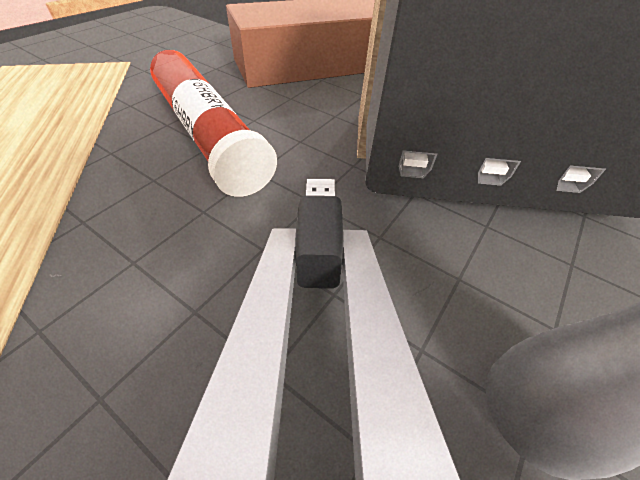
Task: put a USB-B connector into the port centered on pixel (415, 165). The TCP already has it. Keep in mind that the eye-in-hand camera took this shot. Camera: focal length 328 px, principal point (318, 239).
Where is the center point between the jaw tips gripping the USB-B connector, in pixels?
(319, 235)
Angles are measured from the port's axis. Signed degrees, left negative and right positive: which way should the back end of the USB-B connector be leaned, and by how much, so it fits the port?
-5°
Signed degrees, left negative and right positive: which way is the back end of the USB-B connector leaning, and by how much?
+5°
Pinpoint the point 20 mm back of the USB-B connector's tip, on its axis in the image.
(319, 233)
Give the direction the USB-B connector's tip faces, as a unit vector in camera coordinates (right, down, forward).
[0.02, -0.68, 0.73]
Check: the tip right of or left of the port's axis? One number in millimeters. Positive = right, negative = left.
-27.4
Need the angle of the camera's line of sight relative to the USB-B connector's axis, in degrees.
34
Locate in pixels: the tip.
(320, 188)
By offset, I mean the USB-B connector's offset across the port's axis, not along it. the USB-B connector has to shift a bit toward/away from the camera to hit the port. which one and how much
toward, 6.4 mm
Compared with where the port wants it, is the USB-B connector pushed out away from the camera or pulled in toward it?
Pushed out
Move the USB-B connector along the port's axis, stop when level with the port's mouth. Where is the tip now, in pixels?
(321, 184)
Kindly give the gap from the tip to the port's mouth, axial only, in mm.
2.2
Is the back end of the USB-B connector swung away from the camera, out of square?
No
